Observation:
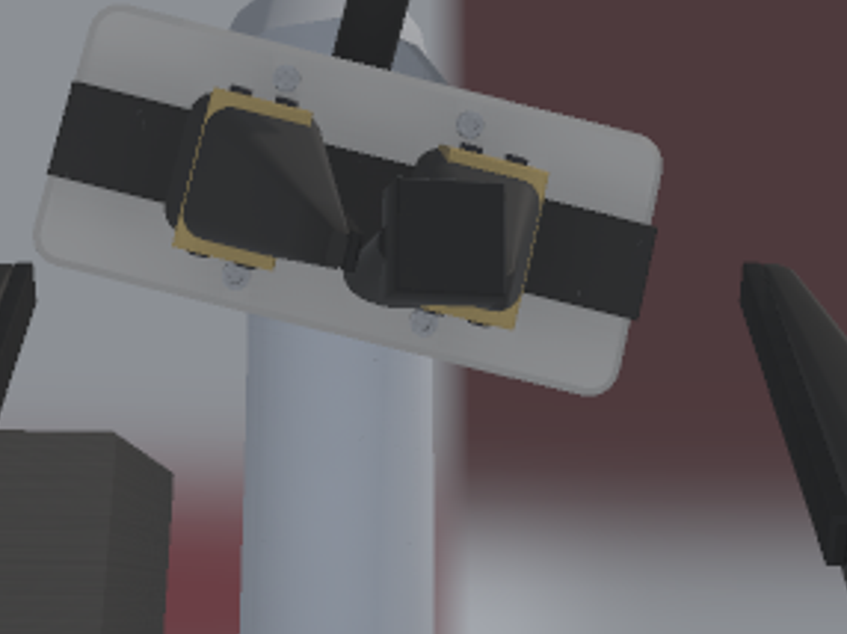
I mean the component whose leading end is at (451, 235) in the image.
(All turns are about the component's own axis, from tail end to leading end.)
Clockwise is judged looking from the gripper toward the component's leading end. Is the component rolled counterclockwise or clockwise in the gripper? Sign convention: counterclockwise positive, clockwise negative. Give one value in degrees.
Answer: -11
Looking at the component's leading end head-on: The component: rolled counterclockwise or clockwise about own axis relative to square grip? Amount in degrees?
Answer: Counterclockwise, 11°
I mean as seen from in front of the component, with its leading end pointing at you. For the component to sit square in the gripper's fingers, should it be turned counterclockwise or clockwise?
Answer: Clockwise
